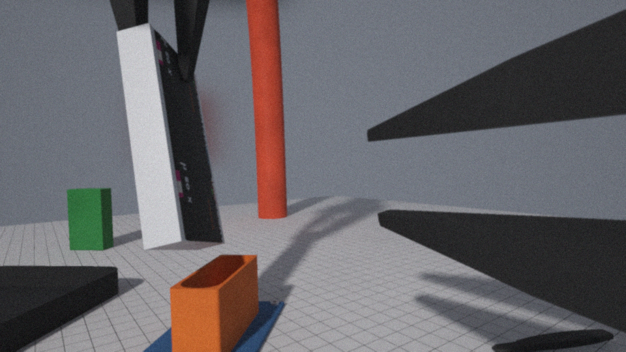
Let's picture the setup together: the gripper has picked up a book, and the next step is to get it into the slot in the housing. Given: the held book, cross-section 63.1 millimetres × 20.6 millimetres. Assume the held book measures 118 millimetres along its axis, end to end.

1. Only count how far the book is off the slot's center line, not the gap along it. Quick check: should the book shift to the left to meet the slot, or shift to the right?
It should shift to the right.
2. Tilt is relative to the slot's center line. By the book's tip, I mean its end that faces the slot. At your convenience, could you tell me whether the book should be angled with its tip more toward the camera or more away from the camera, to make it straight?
Away
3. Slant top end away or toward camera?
toward
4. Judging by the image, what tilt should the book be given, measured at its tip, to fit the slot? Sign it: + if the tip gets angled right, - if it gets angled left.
-7°
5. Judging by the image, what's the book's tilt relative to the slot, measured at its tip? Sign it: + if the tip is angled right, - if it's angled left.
7°
